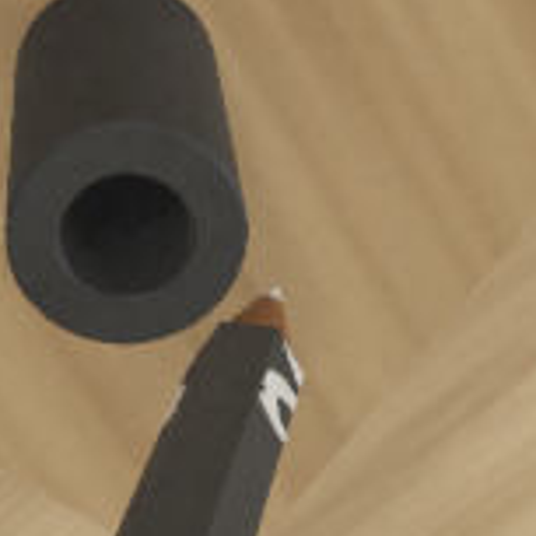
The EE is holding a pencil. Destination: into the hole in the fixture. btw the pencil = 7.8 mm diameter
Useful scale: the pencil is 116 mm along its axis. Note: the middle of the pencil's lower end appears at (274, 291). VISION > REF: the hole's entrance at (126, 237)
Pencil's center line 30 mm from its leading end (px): (216, 451)
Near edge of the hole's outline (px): (116, 176)
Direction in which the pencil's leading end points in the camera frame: [0.26, -0.38, 0.89]
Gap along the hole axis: 3.2 mm
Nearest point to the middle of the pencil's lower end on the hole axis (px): (127, 255)
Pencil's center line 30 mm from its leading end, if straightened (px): (317, 495)
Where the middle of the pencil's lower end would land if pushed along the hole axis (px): (270, 273)

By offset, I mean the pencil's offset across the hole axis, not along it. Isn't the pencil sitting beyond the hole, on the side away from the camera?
Yes

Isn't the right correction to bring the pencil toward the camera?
Yes

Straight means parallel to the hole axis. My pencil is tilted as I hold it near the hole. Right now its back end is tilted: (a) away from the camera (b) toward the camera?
b

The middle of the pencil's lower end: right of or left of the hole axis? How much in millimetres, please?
Right, 10.5 mm
